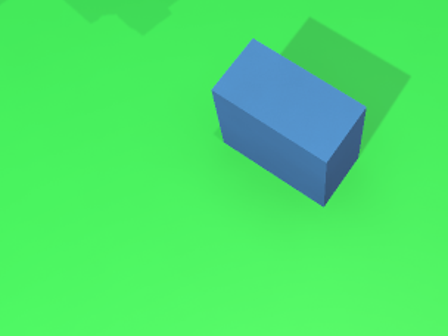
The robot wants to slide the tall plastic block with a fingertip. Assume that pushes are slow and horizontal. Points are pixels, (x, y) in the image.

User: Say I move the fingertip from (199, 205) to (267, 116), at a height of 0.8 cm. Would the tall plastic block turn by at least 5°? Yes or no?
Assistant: Yes

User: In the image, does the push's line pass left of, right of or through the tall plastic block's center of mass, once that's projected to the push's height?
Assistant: Left of it

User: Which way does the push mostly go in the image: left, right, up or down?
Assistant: up
